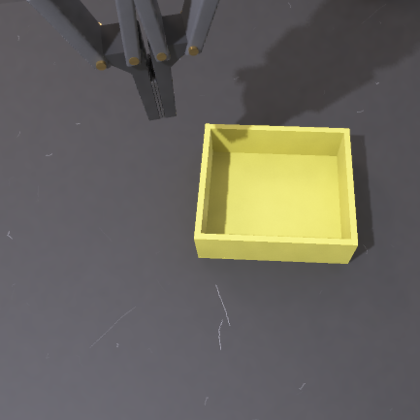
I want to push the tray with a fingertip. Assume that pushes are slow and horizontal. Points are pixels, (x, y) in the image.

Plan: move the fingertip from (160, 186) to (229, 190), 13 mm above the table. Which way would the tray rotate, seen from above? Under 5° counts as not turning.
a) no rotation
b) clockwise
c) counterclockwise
a
